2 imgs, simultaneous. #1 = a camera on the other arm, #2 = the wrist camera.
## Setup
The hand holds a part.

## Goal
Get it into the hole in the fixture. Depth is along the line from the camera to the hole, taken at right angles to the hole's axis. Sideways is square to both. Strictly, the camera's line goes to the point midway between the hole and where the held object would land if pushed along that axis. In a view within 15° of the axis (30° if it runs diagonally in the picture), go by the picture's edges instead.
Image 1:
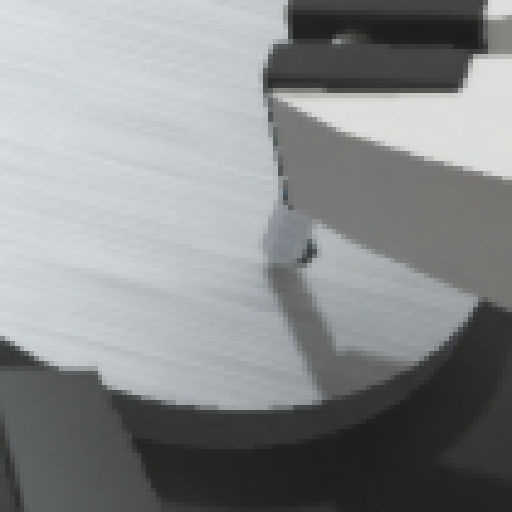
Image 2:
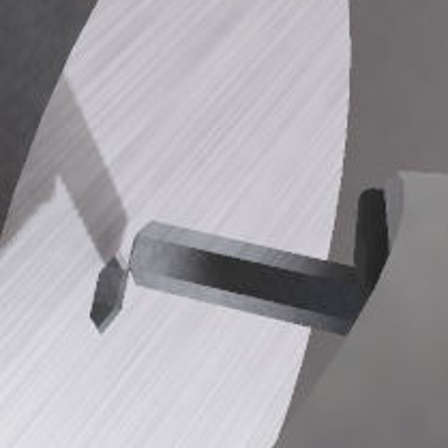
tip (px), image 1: [281, 252]
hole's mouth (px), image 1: [295, 246]
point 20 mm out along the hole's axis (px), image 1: [349, 113]
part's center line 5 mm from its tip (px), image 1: [292, 220]
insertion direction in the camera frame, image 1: [-0.06, 0.66, 0.75]
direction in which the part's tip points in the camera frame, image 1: [-0.03, 0.66, 0.75]
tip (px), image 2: [140, 251]
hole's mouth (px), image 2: [110, 292]
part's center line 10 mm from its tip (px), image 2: [287, 286]
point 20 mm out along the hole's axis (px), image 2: [407, 372]
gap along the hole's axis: 1.4 mm
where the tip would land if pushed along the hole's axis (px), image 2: [119, 246]
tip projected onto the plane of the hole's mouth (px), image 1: [277, 261]

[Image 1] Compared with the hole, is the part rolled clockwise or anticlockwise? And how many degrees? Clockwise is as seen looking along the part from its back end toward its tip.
6 degrees clockwise

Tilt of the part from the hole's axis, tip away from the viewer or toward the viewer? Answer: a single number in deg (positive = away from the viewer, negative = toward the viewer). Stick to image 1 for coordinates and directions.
1

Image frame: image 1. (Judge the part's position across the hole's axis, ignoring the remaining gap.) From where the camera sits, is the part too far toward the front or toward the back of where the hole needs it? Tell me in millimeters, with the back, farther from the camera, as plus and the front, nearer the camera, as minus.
-2.8 mm

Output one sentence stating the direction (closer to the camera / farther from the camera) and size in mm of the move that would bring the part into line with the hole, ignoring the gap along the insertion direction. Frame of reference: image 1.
Move it 2.8 mm farther from the camera.
